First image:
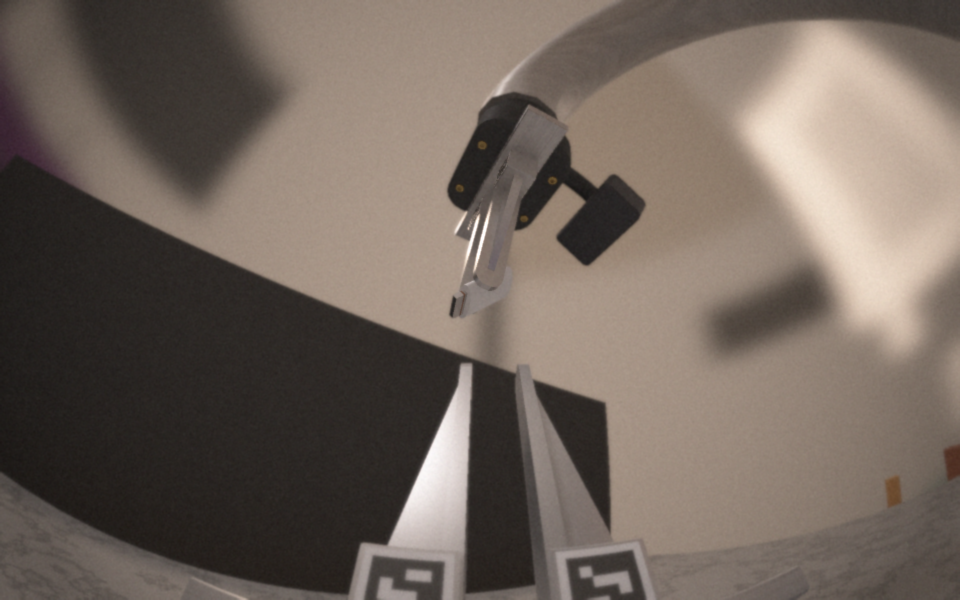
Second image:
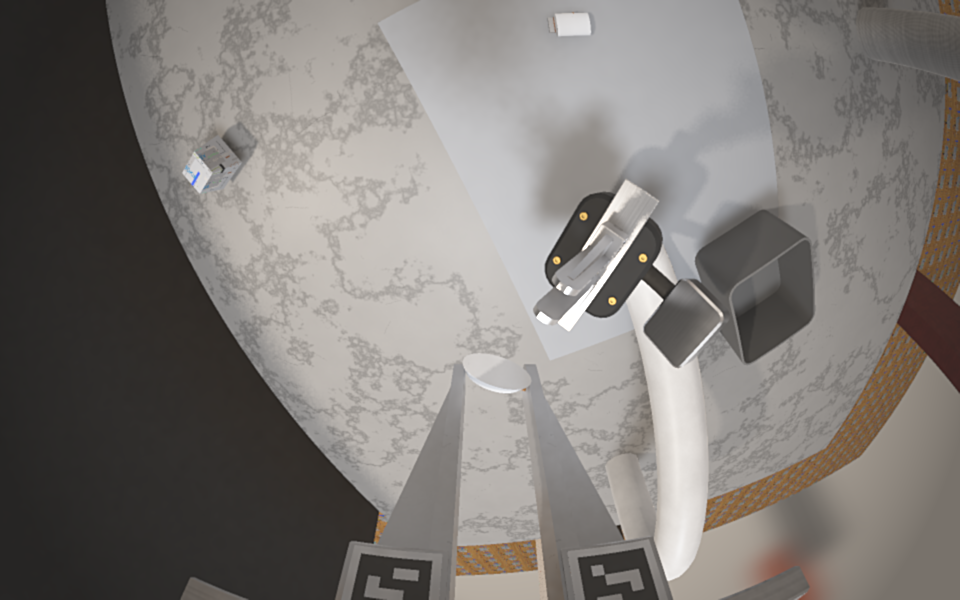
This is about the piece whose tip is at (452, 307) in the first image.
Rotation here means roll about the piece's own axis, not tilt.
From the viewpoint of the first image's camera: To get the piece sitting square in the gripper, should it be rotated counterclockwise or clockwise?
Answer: Clockwise
